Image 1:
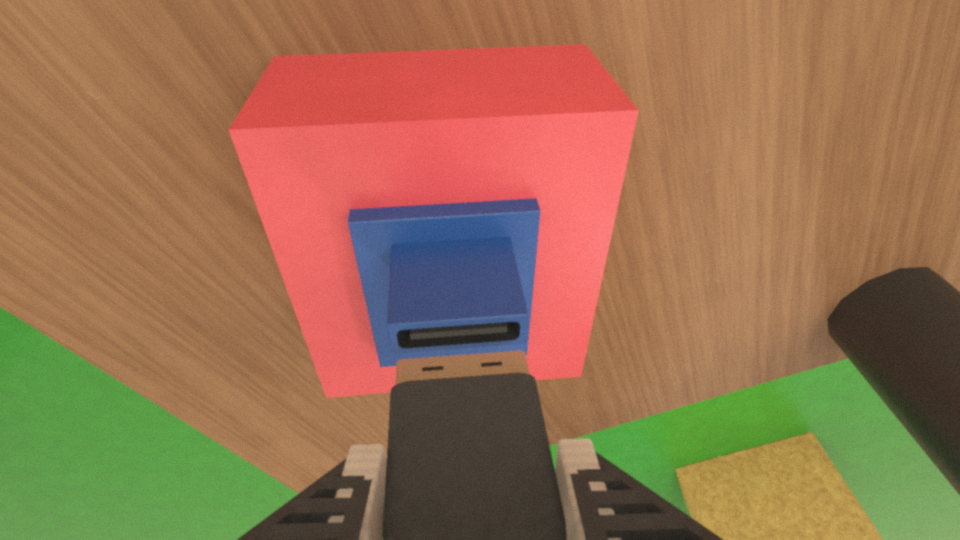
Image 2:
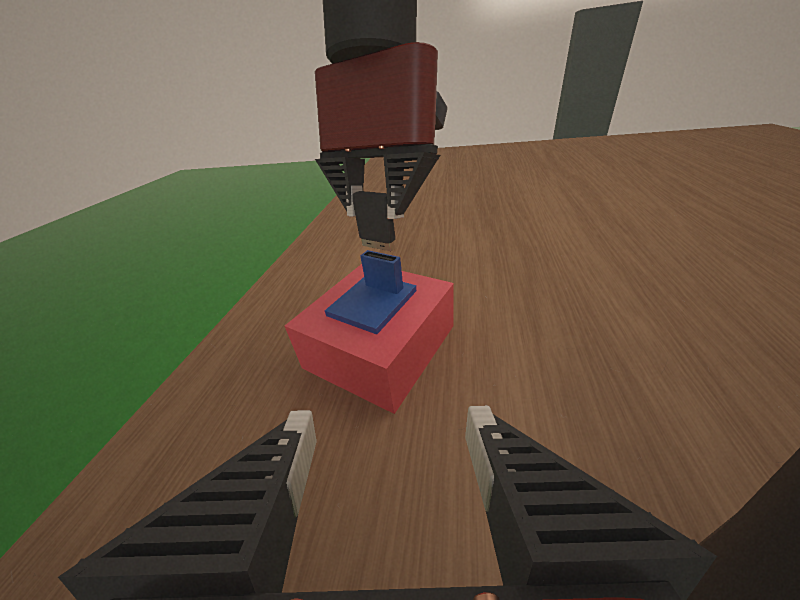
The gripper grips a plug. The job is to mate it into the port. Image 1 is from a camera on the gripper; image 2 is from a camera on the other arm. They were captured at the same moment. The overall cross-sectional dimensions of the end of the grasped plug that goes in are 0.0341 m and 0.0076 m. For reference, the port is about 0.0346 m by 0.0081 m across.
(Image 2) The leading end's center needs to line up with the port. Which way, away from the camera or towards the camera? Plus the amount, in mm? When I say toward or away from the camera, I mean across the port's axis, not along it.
0.0 mm
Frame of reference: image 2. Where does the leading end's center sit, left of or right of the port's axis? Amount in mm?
0.0 mm
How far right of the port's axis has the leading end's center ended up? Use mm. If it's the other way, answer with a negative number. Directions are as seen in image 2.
0.0
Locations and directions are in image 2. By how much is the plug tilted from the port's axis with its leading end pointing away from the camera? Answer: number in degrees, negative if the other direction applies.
0
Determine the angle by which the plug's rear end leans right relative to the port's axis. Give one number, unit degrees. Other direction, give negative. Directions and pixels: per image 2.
0
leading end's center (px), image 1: (461, 363)
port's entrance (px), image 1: (459, 335)
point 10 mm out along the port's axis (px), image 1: (461, 363)
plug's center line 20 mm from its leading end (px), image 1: (467, 430)
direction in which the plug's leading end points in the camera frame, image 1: [-0.09, -0.66, 0.75]
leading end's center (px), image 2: (378, 246)
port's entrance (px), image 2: (379, 256)
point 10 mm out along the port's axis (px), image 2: (378, 246)
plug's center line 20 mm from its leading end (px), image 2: (375, 226)
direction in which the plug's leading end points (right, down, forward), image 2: [0.11, 0.80, 0.59]
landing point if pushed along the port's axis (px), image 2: (379, 256)
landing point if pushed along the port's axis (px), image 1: (459, 335)
